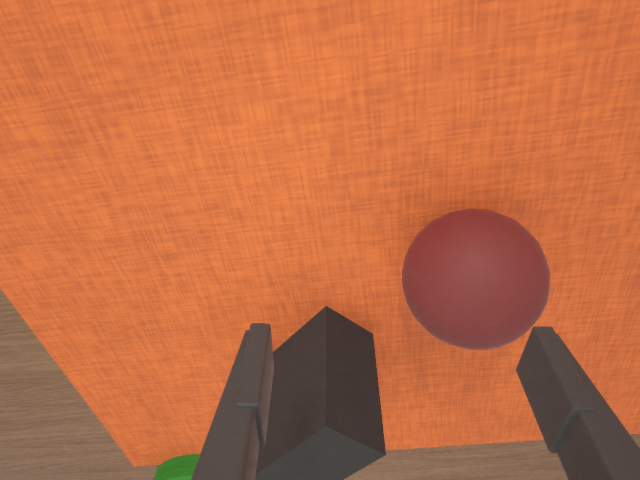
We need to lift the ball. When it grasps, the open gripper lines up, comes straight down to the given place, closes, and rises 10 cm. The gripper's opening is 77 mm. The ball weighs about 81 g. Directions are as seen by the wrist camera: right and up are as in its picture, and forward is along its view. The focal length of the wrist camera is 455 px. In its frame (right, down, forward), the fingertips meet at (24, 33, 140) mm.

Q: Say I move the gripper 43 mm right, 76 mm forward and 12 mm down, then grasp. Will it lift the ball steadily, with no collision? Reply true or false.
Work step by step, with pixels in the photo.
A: Open fingertips: (380, 334) and (543, 336)
Their height above the table: 42 mm
Way in: clear.
The fingers overlap it by 16 mm from their tips.
They meet a corner or a slope.
That's too steep for friction to hold.
Answer: false
